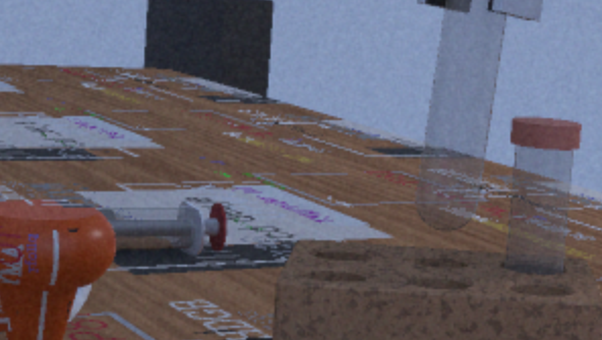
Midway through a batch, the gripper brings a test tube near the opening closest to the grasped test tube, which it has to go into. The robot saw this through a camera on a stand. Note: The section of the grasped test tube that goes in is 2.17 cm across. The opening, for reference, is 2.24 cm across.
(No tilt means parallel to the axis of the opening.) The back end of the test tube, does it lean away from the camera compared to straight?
Yes

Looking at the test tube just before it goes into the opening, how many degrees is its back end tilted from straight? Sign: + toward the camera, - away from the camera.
-5°

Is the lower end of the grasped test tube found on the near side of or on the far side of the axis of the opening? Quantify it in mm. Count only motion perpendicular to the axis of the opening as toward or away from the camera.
Unclear from this view: probably between 4.0 mm to the near side and 10.0 mm to the far side. A closer look or another angle would help.

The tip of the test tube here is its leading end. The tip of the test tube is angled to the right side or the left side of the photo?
It is angled to the left side.

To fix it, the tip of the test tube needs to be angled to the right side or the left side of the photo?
It needs to be angled to the right side.
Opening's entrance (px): (438, 281)
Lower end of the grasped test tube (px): (442, 230)
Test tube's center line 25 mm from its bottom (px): (453, 159)
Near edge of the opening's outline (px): (437, 288)
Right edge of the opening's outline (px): (470, 283)
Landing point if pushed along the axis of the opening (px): (437, 281)
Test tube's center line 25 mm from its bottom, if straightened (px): (447, 159)
